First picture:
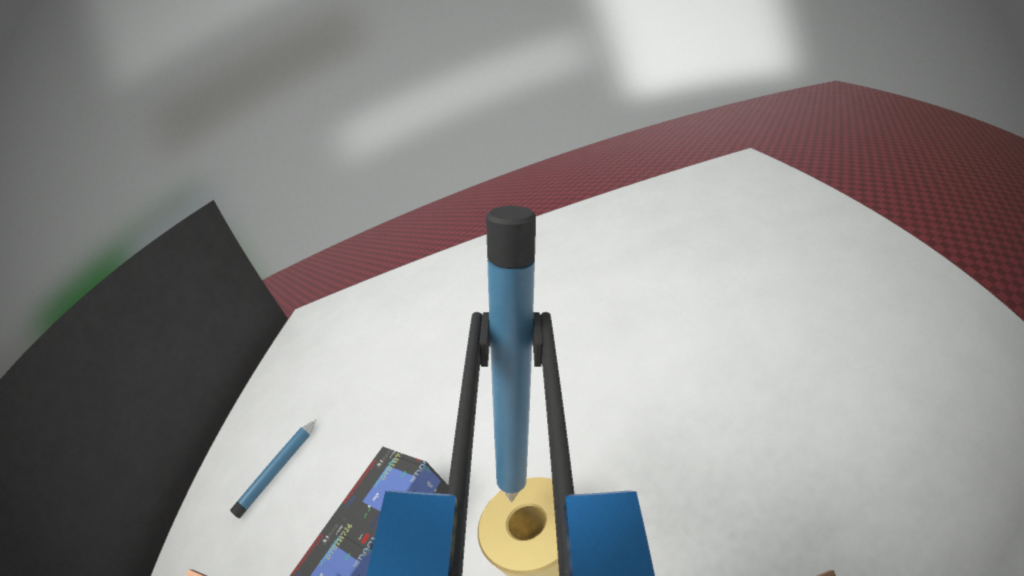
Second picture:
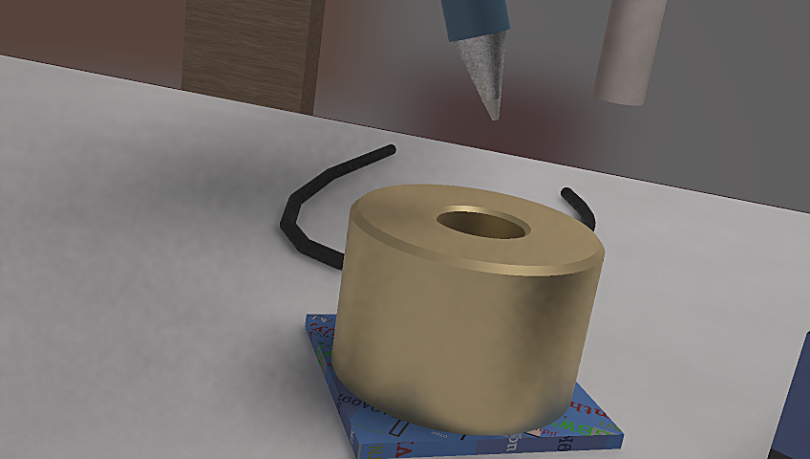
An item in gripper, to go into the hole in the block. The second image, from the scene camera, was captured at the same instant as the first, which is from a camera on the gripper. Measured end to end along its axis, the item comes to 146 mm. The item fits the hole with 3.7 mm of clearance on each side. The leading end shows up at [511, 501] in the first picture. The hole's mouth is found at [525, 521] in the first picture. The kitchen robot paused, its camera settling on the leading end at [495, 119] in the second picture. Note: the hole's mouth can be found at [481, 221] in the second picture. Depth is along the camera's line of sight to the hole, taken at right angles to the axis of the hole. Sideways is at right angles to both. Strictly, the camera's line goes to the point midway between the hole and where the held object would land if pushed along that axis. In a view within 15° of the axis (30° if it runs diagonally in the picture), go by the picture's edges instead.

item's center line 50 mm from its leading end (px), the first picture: [511, 440]
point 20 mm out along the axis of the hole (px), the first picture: [512, 506]
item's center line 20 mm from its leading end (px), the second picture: [478, 31]
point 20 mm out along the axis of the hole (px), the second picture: [496, 138]
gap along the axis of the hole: 24.4 mm
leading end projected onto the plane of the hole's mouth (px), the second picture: [477, 221]
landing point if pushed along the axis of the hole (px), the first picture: [527, 520]
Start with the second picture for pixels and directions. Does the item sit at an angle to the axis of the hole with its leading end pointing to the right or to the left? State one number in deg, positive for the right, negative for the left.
21
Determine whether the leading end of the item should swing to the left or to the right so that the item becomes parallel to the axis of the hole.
left
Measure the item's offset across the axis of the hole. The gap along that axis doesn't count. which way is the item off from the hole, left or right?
left
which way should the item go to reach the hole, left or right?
right
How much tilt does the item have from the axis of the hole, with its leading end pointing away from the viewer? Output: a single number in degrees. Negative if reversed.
-2
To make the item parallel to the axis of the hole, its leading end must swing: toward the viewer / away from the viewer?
away
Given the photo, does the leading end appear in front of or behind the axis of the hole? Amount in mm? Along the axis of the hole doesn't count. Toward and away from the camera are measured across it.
in front, 0.6 mm
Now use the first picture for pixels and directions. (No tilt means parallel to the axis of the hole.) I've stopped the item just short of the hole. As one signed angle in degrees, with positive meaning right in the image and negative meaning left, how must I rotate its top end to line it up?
-18°
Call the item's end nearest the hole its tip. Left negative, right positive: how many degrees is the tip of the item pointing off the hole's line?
-18°
